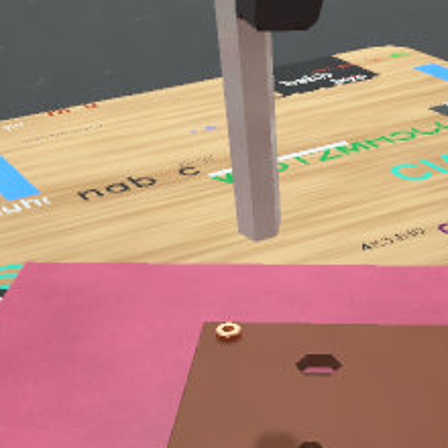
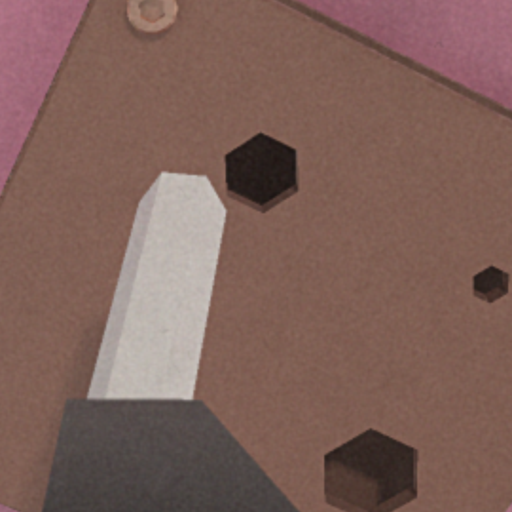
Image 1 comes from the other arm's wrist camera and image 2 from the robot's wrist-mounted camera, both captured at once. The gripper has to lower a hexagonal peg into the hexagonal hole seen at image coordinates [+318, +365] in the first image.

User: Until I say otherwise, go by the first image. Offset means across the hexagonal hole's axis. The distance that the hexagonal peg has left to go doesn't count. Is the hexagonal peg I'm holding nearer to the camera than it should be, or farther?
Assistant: It's farther than it should be.
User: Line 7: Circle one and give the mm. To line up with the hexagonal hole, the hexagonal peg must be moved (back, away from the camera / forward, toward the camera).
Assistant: Forward, toward the camera, 1 mm
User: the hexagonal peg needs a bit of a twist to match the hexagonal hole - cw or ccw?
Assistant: cw
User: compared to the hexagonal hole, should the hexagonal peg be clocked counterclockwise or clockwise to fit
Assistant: clockwise
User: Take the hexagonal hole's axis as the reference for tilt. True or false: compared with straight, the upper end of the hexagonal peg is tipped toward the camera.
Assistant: True
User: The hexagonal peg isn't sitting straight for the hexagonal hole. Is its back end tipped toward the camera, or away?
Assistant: Toward
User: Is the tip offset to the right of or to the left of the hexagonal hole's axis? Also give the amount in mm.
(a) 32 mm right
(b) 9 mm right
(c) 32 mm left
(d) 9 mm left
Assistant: d
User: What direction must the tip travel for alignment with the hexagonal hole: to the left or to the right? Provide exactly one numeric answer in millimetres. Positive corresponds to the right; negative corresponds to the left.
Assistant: 9
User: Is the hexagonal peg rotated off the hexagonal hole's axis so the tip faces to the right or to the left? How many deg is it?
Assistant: right, 1 degree
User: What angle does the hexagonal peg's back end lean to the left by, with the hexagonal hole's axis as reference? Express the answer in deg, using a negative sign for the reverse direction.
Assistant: 1
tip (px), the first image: [259, 226]
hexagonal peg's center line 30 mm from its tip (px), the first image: [246, 58]
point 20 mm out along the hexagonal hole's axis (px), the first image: [318, 259]
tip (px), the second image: [182, 206]
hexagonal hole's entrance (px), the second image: [261, 173]
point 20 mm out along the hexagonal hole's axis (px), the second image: [277, 233]
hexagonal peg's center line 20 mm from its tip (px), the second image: [147, 364]
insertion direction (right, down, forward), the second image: [0.03, -0.40, 0.92]
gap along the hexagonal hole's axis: 26 mm
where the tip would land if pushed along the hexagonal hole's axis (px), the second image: [178, 133]
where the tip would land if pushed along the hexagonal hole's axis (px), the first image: [265, 364]
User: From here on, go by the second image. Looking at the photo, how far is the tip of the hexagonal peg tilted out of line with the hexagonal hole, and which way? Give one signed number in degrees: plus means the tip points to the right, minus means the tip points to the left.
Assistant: 8°
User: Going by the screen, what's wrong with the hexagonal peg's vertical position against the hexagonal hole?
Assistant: It's high
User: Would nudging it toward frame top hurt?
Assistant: Yes
